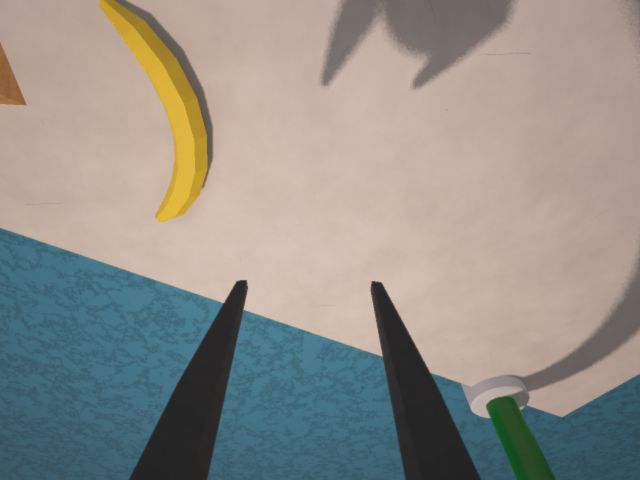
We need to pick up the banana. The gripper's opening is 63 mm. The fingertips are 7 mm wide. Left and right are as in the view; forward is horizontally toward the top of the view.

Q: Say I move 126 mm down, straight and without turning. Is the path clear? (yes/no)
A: yes

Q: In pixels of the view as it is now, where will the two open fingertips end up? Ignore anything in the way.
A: (272, 180) and (348, 181)
